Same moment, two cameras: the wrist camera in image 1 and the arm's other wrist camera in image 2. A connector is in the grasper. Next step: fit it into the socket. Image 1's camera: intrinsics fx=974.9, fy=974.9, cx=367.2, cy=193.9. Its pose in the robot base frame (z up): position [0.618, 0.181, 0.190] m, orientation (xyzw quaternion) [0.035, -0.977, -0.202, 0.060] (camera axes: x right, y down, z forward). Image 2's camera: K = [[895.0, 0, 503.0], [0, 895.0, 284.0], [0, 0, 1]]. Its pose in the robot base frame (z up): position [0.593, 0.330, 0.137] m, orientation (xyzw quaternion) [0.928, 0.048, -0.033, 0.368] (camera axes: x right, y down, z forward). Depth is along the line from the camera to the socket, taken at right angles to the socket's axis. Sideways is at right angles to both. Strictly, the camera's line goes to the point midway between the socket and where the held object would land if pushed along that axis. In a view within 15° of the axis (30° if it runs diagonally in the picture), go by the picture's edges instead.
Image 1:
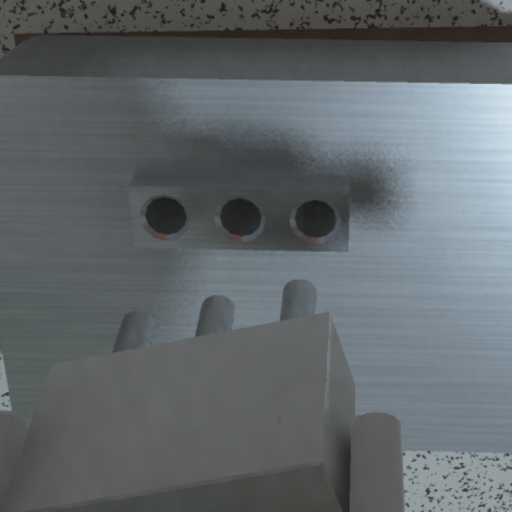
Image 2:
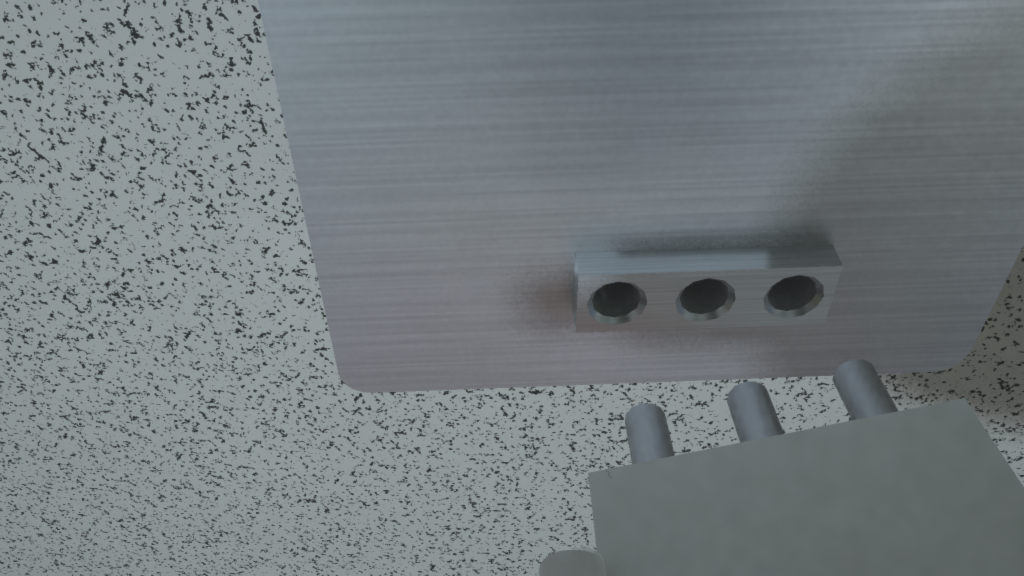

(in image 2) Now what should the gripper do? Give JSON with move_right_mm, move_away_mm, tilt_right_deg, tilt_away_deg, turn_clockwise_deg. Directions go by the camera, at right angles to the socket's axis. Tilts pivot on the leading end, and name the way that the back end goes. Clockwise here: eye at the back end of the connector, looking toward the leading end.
{"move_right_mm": -1.6, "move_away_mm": 3.9, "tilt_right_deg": -2, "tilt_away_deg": 10, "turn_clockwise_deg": 14}

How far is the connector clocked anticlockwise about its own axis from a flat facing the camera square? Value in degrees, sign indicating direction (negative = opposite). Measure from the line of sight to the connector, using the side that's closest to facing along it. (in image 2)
-7

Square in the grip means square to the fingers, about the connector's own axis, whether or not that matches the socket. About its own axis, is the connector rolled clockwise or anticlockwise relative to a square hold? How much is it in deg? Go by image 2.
14° anticlockwise

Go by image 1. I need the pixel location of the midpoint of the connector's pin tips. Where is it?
(218, 308)

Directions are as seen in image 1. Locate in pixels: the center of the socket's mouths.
(240, 219)

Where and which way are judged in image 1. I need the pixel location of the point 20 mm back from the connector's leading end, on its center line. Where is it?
(197, 412)

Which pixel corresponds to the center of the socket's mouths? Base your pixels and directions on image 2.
(705, 300)

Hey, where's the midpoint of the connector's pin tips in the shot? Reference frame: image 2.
(747, 397)

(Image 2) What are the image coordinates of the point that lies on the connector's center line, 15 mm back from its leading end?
(781, 493)

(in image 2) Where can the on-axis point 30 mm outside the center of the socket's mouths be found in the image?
(759, 488)

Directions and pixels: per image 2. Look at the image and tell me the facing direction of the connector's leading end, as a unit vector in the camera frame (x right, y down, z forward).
[0.00, -0.54, 0.84]

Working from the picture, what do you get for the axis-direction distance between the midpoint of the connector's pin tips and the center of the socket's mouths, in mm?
21

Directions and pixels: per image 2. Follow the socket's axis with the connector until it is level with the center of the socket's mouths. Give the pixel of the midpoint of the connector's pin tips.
(711, 277)

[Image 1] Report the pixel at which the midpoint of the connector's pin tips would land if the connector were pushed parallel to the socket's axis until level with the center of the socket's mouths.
(239, 243)
